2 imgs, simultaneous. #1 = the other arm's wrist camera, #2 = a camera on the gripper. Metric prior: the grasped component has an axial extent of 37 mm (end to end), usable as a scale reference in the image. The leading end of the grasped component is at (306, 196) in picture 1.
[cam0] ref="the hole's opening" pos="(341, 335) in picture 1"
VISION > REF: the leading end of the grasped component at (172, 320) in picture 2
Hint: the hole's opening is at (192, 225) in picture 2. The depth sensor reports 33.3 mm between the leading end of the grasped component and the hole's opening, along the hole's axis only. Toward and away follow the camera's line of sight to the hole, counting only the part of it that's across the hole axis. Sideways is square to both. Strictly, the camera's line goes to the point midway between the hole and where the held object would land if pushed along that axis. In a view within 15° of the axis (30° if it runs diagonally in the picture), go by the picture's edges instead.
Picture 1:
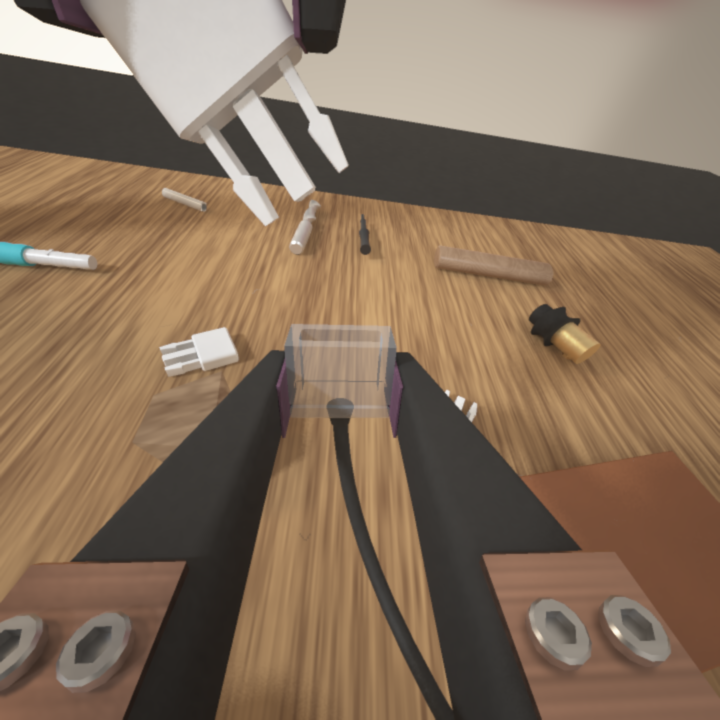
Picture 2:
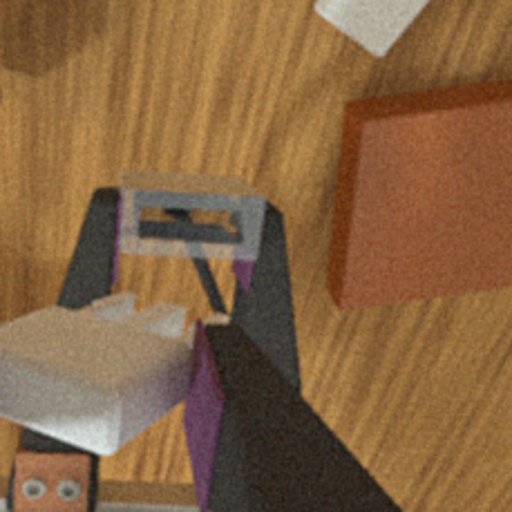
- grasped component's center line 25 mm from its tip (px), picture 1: (211, 45)
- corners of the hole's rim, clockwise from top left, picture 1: (301, 328), (380, 330), (383, 341), (298, 340)
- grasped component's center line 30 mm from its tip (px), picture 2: (63, 377)
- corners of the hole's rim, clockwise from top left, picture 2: (139, 205), (248, 212), (243, 245), (137, 239)
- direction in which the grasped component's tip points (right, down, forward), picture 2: [0.55, -0.25, 0.80]
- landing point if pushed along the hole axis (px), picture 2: (154, 261)
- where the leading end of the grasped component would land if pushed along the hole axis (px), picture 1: (312, 348)

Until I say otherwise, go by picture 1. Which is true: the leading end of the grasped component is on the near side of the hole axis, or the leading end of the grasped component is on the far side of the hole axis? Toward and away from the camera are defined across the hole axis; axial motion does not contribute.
near side

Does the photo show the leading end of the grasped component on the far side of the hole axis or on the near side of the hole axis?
near side

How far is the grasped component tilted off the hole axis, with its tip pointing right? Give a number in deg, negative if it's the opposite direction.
34

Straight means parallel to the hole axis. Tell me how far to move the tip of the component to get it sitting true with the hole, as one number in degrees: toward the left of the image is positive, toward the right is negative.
34°

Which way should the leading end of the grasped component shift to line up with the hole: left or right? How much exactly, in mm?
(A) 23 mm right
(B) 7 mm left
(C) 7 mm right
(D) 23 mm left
C

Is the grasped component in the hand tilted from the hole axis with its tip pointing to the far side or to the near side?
near side

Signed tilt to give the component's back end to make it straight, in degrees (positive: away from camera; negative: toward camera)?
-4°

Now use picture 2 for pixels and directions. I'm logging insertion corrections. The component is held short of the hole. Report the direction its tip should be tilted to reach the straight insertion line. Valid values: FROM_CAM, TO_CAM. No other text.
TO_CAM
